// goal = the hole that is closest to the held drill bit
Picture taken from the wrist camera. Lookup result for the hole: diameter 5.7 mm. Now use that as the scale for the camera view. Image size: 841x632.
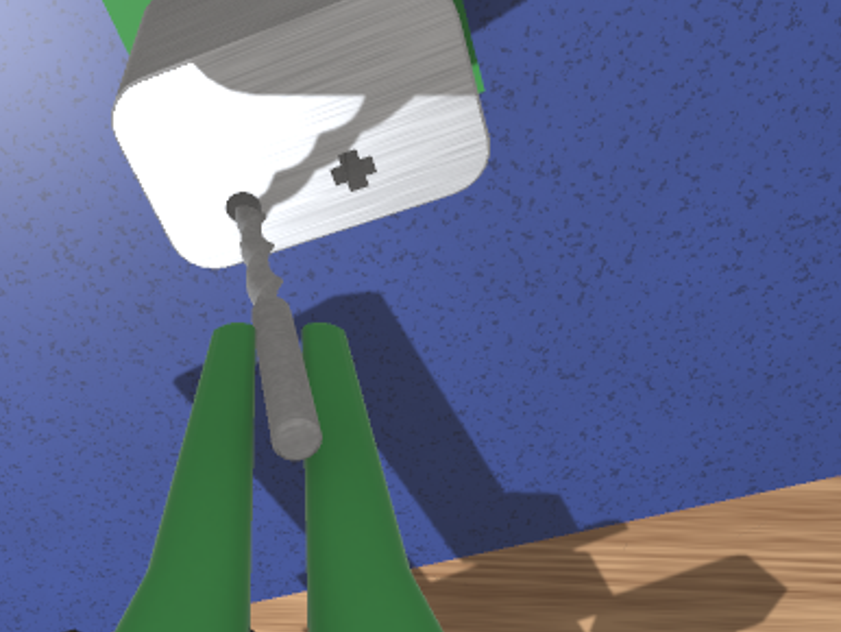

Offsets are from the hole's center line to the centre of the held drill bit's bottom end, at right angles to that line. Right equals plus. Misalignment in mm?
1 mm
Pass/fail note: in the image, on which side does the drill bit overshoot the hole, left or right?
Right
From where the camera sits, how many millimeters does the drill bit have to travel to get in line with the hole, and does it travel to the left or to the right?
1 mm, to the left
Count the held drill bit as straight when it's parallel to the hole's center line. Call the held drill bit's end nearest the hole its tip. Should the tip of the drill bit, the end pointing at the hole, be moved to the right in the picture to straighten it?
Yes
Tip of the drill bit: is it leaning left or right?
Left.
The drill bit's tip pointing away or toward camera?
away
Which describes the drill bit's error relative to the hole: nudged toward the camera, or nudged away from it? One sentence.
It's nudged away from the camera.
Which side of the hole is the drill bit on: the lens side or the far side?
the far side
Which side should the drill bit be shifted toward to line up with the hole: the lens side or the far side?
the lens side
